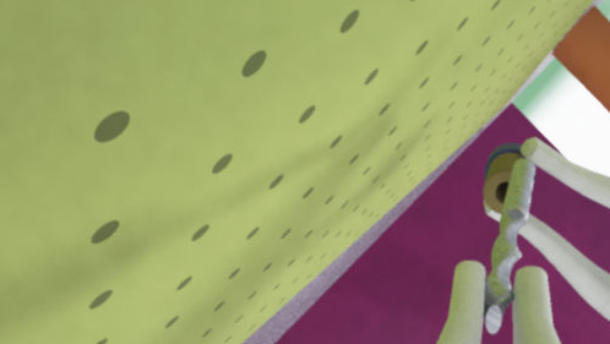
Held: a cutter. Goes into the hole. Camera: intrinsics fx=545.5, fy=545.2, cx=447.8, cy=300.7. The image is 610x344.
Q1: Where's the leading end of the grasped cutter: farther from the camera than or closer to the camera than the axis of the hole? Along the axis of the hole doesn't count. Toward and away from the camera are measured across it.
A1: Closer
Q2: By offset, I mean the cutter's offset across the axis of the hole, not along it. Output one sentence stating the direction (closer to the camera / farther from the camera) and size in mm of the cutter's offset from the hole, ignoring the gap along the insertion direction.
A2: The cutter is 10 mm closer to the camera.
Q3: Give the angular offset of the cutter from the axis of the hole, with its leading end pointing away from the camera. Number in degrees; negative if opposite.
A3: -5
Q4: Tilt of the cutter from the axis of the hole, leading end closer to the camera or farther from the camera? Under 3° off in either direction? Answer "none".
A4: Closer
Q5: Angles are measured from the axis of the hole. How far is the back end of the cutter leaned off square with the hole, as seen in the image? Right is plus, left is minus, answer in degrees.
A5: -2°
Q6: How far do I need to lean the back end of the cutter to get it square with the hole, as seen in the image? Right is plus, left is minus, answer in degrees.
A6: 2°
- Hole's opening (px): (506, 193)
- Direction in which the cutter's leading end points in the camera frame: [0.18, -0.56, 0.81]
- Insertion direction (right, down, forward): [0.15, -0.49, 0.86]
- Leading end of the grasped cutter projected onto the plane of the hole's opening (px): (524, 165)
